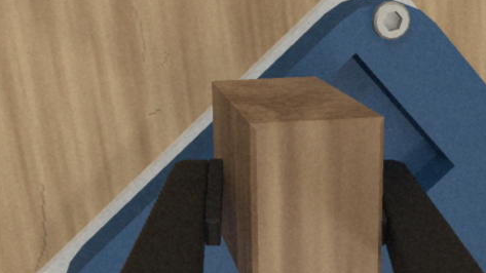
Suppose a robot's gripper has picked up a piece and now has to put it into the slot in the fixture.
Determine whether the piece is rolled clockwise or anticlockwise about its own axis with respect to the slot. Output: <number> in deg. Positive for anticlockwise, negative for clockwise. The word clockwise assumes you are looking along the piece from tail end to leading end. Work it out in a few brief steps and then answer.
Across its leading end, its midline runs from (217, 151) to (310, 146)
Matched to the slot, that would run from (230, 181) to (298, 116)
So it's rolled about 42° clockwise
Answer: -42
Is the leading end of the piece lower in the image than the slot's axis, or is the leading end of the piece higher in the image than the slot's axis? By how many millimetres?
Higher, 2.4 mm
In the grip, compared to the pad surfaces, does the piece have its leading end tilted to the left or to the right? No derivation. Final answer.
Left
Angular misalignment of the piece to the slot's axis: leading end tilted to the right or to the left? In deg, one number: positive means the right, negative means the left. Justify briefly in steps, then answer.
Leading end at (264, 149)
30 mm back along its center line: (306, 198)
If it were straight, that would be at (309, 206)
The difference has a component of 3.8 px to the left
At about 7.37 px/mm, that's 3.8 / 7.37 = 0.5 mm
Its tail end leans asin(0.5 / 30) = 1° that way, so its leading end points to the right
Answer: 1
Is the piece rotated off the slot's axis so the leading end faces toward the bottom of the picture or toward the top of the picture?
Down
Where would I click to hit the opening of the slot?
(361, 153)
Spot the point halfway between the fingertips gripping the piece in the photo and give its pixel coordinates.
(288, 169)
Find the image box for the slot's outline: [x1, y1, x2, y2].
[263, 52, 455, 248]
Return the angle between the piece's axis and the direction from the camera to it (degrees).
17°
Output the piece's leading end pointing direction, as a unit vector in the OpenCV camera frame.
[-0.16, -0.25, 0.95]
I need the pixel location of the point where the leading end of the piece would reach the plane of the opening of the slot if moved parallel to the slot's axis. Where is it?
(260, 144)
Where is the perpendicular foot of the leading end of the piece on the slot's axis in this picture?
(366, 158)
